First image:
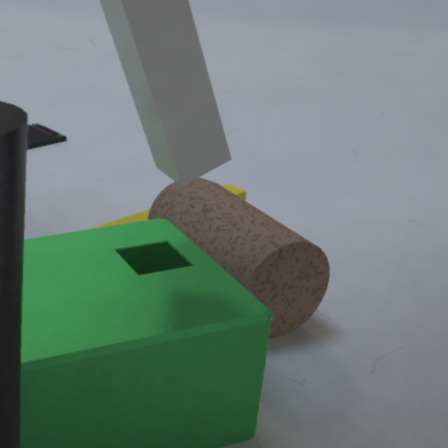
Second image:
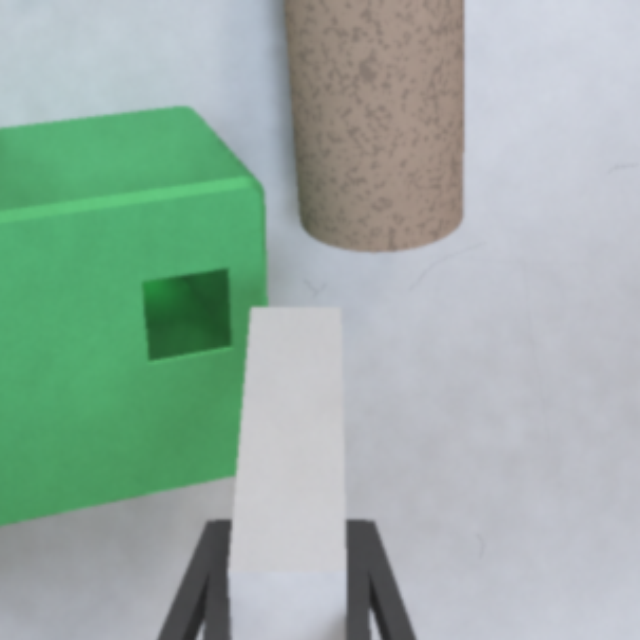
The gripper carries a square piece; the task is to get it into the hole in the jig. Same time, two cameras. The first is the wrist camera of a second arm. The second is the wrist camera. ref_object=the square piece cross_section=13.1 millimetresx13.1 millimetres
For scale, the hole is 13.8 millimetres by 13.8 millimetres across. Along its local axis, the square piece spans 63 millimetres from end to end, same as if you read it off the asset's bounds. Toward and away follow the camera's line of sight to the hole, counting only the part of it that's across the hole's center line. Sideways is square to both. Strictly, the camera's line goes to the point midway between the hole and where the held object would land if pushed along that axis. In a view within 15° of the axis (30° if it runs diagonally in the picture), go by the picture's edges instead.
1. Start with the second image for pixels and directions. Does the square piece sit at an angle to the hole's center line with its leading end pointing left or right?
Right

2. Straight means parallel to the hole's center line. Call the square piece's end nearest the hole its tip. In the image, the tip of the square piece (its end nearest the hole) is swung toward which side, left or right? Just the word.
right

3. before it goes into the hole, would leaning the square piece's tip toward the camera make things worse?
no
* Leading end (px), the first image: [193, 163]
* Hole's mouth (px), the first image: [153, 257]
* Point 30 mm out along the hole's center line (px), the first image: [160, 132]
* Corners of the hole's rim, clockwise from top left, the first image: [115, 249], [167, 240], [193, 265], [139, 274]
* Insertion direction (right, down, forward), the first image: [-0.01, 0.86, 0.51]
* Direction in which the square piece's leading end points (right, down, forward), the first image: [0.34, 0.73, 0.59]
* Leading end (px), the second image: [296, 347]
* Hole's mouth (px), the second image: [188, 316]
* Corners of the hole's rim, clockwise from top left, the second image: [143, 283], [228, 268], [232, 347], [149, 362]
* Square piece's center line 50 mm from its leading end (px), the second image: [290, 550]
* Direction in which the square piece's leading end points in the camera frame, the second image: [-0.03, -0.61, 0.79]
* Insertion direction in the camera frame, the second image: [-0.40, -0.57, 0.72]
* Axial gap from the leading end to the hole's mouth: 20.7 mm
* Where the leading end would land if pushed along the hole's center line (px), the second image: [250, 287]
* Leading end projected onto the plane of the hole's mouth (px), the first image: [186, 244]

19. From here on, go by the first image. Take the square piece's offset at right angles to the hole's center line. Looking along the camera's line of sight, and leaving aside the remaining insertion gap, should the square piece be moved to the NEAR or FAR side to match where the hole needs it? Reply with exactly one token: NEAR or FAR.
NEAR
